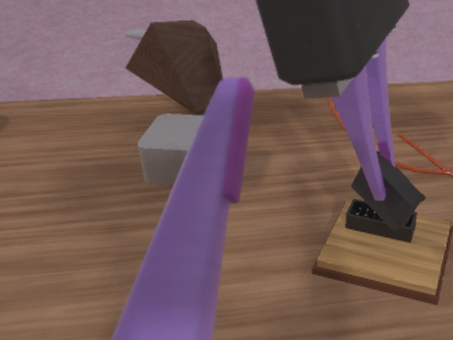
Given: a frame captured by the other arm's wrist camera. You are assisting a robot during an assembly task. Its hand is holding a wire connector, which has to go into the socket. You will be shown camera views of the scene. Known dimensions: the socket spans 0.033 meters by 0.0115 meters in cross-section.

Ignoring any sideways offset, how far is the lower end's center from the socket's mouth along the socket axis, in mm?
13.5 mm
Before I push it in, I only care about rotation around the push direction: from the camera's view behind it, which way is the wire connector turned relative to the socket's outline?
Clockwise
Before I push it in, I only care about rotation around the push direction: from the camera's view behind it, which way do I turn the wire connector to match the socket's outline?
Counterclockwise
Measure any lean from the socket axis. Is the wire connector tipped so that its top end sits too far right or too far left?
right
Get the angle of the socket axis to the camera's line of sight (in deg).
50°
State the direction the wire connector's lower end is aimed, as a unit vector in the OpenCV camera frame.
[-0.35, 0.74, 0.58]
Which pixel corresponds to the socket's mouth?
(381, 213)
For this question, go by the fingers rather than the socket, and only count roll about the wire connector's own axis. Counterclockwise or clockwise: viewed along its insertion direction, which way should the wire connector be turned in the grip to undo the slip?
It should be turned counterclockwise in the grip.
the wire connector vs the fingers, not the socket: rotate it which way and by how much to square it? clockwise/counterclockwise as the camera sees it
counterclockwise, 27°
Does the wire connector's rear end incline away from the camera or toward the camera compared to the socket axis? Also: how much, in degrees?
Toward, 6°
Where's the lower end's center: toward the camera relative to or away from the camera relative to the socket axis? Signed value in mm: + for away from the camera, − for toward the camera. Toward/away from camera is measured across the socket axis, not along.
-9.7
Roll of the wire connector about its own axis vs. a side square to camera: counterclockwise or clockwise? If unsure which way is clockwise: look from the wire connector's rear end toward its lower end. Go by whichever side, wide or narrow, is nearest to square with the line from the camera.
Clockwise
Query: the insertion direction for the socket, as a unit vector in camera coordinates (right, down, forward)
[-0.04, 0.86, 0.51]
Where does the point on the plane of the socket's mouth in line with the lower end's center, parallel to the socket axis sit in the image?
(376, 225)
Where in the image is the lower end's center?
(378, 204)
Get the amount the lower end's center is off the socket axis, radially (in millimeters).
9.9 mm
